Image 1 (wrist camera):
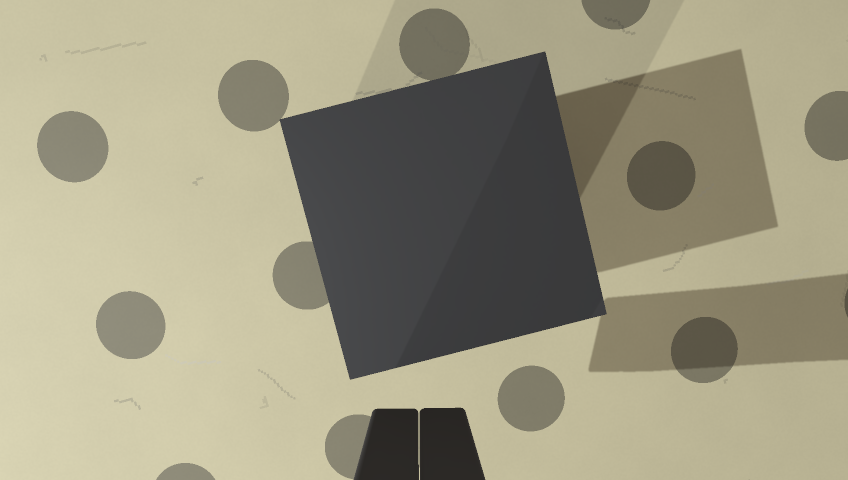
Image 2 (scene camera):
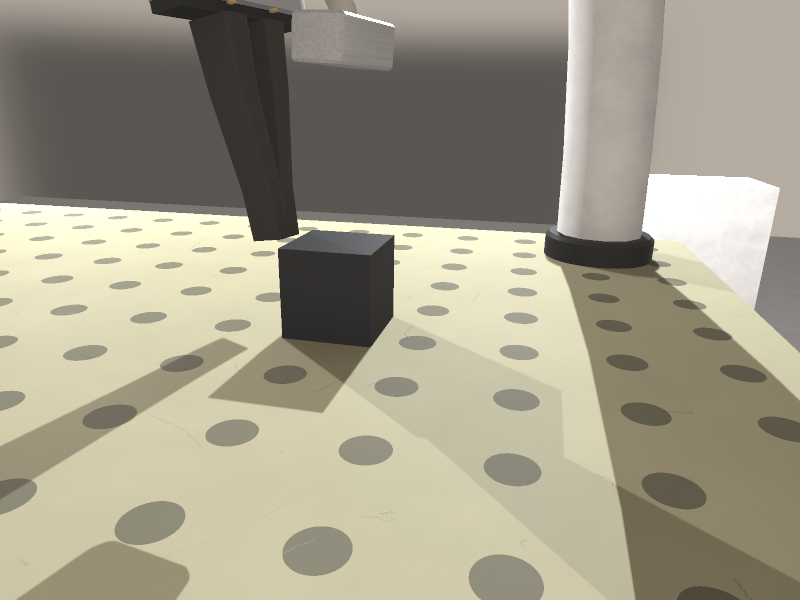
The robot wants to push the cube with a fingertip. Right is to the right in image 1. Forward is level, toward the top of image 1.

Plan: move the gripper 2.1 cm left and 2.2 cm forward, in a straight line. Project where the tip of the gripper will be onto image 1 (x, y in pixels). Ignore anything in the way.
(315, 347)

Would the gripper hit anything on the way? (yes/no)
yes

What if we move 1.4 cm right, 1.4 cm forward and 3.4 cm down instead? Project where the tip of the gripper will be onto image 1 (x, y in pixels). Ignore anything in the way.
(469, 341)
